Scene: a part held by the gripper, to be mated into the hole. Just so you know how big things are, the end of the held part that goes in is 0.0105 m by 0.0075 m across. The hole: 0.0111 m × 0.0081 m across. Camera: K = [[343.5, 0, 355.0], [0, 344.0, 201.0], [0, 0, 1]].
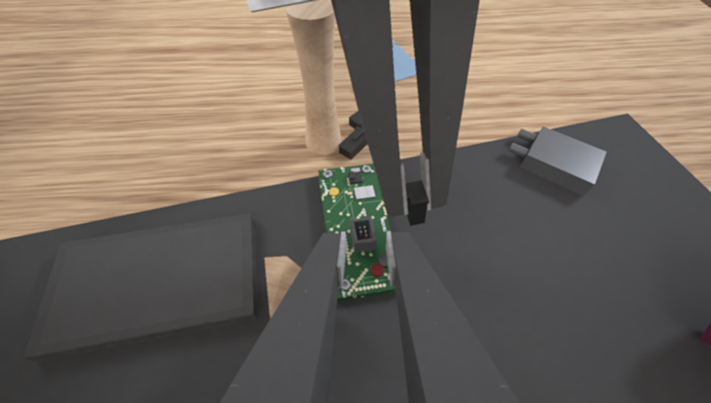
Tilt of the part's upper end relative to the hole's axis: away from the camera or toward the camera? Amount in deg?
toward, 2.3°

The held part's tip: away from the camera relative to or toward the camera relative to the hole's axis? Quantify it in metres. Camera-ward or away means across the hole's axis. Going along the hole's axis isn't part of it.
away, 0.0089 m

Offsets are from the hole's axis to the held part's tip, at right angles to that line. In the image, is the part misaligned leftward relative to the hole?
No

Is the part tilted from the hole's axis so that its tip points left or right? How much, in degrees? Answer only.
right, 5.6°

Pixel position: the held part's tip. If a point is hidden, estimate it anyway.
(414, 216)

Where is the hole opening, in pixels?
(363, 229)

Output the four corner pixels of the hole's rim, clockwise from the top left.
(353, 221), (368, 219), (373, 238), (357, 240)

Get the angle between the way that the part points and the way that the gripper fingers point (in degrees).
23.6°

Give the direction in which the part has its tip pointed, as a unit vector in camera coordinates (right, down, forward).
[0.10, 0.55, 0.83]

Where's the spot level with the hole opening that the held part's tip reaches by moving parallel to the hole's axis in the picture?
(412, 223)
